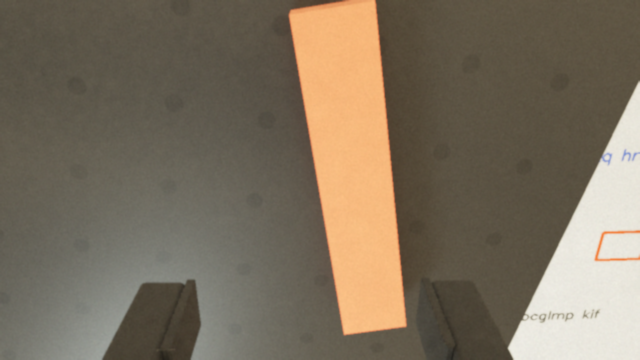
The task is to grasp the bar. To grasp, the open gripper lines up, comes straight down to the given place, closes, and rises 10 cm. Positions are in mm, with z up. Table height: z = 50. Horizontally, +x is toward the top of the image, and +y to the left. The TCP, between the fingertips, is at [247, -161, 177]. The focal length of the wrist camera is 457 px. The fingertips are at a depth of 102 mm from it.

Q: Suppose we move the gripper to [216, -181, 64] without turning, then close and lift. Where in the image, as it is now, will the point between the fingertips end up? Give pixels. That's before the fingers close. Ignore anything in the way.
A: [350, 195]

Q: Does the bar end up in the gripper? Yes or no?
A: Yes
